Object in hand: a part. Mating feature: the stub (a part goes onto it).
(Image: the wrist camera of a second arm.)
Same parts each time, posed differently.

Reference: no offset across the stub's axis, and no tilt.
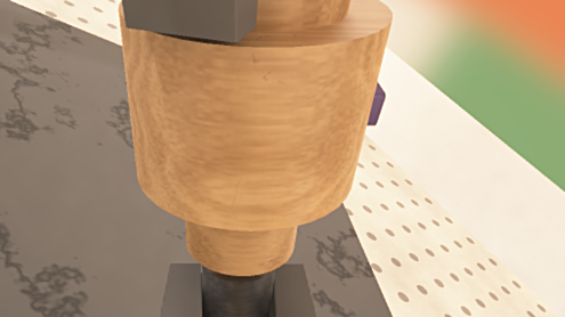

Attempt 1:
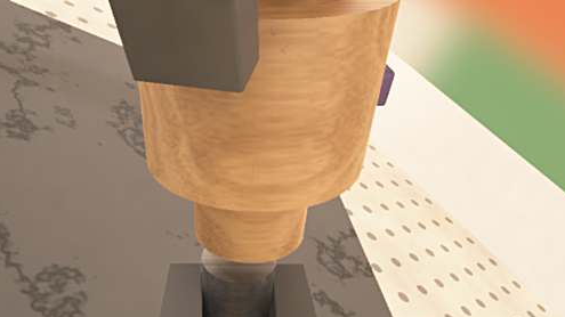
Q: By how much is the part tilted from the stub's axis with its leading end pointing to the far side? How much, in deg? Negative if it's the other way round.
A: -2

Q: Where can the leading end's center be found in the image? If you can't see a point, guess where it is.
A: (249, 230)

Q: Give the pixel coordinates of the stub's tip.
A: (239, 257)

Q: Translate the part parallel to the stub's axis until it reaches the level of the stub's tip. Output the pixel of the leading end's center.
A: (247, 253)

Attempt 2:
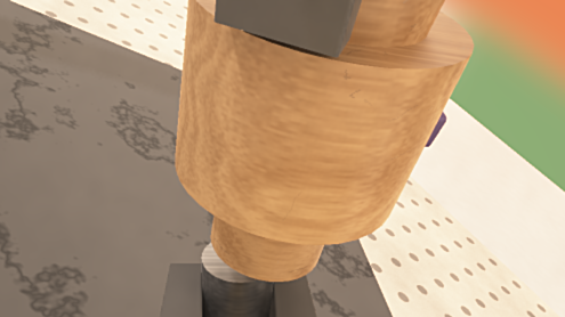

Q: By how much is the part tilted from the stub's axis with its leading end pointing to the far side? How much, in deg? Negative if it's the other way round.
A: 3

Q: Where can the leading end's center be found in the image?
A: (264, 243)

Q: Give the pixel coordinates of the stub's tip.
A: (239, 257)

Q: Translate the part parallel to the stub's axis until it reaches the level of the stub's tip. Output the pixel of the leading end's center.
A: (262, 264)

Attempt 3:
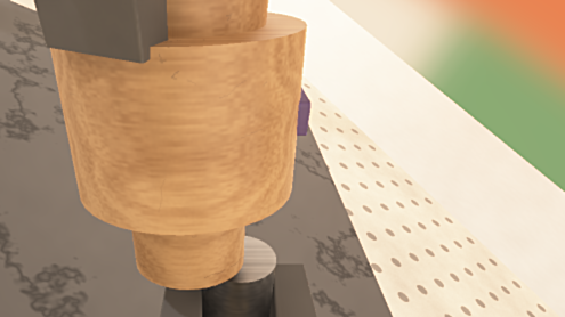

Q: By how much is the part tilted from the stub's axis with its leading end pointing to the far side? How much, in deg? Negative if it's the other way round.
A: -7

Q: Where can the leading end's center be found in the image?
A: (190, 259)

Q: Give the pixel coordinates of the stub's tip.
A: (239, 257)

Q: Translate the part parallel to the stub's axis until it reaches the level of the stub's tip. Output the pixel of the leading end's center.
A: (190, 264)

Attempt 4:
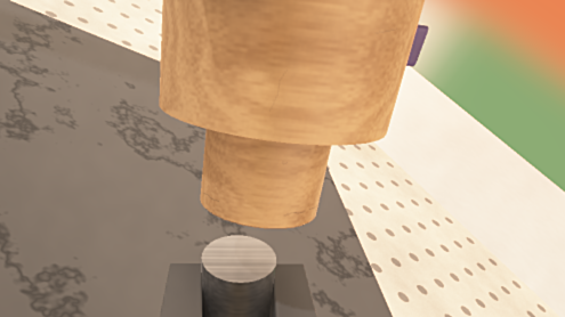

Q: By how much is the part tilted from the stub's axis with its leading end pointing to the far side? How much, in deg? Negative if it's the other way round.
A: -12

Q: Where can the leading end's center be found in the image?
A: (257, 205)

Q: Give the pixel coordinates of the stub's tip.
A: (239, 257)

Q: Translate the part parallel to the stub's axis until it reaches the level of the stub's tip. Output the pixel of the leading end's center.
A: (253, 260)

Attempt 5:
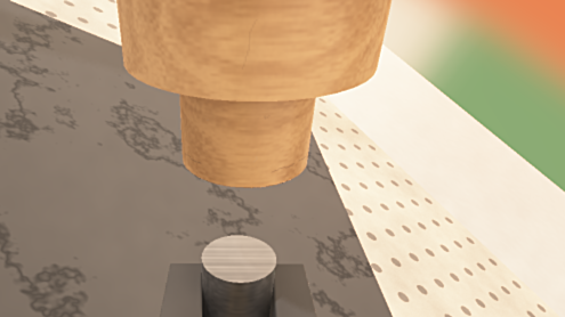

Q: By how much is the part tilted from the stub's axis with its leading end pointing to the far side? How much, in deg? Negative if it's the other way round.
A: -2

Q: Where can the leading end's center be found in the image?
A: (244, 158)

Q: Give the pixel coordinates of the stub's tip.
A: (239, 257)

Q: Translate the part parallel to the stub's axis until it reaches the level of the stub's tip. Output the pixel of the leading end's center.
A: (238, 257)

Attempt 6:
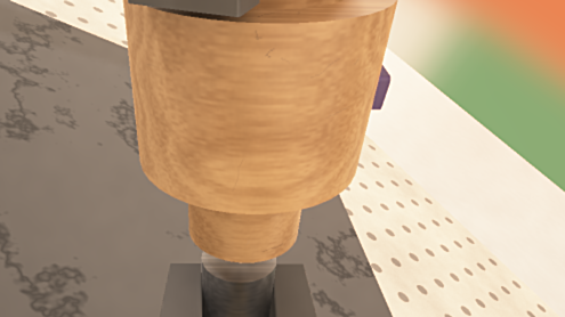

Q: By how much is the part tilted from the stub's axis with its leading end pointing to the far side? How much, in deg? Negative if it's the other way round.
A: 0

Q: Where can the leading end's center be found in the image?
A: (242, 229)

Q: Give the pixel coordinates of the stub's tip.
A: (239, 257)

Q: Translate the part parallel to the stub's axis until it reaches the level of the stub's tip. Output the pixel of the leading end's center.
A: (241, 253)

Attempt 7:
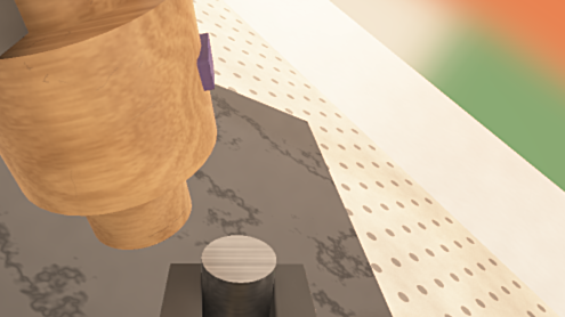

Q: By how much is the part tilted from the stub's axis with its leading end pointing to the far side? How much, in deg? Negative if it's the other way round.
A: 6

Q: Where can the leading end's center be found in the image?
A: (142, 214)

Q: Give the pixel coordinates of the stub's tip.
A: (239, 257)

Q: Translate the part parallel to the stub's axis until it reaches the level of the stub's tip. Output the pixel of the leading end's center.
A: (144, 232)
